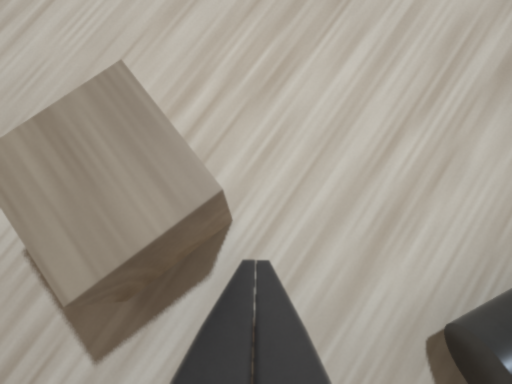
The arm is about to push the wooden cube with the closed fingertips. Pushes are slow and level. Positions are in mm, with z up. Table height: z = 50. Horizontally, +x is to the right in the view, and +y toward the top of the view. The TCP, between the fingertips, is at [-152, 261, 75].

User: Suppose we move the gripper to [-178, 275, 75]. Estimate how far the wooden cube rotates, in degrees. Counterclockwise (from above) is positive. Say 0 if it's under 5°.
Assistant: 0

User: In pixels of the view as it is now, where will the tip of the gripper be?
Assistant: [162, 225]
